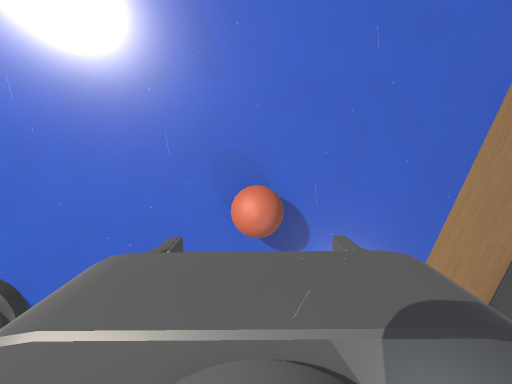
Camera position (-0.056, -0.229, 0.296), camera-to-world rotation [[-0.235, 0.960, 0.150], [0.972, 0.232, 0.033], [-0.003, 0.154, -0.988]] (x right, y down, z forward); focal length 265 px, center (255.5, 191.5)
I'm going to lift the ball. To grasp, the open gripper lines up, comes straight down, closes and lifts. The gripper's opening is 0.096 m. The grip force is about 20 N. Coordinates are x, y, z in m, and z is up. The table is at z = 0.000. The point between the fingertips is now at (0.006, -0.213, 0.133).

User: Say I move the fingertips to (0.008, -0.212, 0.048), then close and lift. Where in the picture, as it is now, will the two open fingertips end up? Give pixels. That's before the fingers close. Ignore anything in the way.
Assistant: (207, 221) and (307, 220)

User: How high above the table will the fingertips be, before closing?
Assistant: 0.048 m

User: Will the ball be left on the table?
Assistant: Yes.
